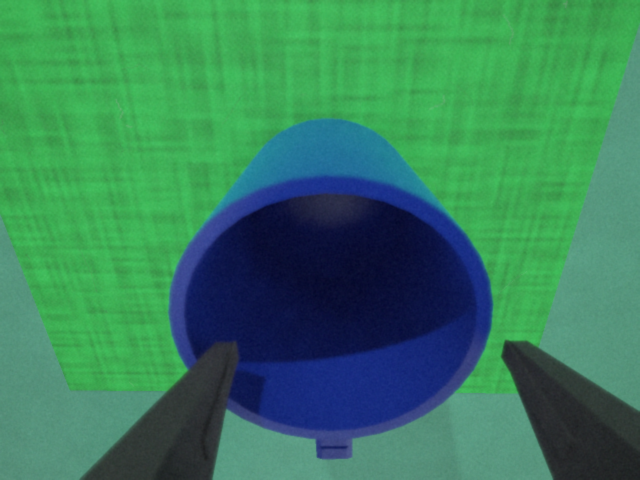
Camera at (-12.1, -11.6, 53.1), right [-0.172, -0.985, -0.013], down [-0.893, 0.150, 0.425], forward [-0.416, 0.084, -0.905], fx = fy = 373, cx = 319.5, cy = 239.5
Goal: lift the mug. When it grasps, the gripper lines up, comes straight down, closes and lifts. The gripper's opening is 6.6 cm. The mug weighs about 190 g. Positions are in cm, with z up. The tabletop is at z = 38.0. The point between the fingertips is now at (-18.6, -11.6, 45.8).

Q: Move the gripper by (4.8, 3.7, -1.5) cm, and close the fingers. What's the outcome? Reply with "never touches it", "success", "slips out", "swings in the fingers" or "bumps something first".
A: bumps something first
